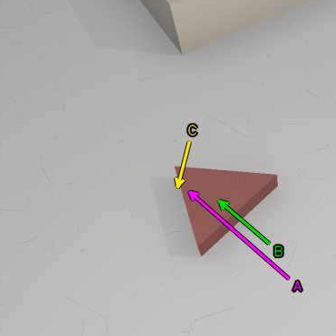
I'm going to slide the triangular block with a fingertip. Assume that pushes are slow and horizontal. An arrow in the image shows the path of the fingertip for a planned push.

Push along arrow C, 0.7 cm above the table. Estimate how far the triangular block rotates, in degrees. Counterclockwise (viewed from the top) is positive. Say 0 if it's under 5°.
27
